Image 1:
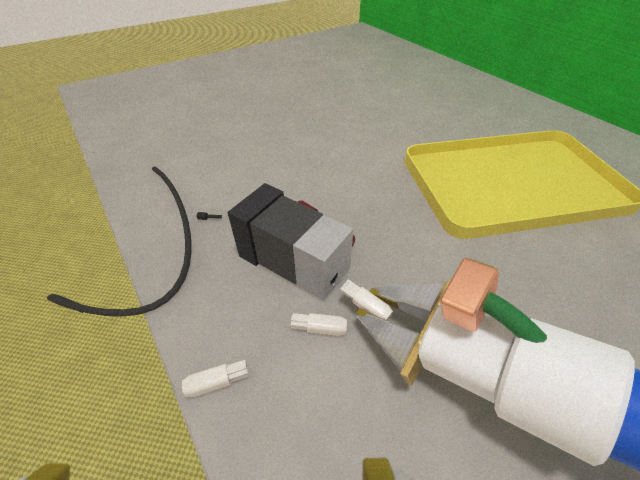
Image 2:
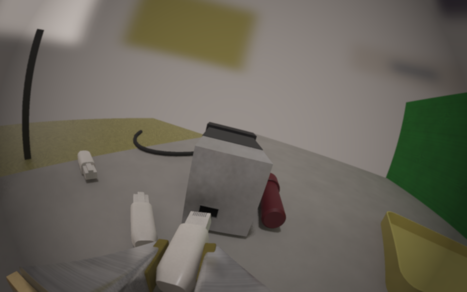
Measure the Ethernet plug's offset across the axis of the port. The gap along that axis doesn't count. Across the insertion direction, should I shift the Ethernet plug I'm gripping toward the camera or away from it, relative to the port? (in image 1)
I should shift it away from the camera.

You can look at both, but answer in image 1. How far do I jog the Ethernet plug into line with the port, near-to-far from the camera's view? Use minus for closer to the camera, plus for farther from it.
+6 mm

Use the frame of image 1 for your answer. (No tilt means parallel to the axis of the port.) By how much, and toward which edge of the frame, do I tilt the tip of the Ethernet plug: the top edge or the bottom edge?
7° toward the bottom edge
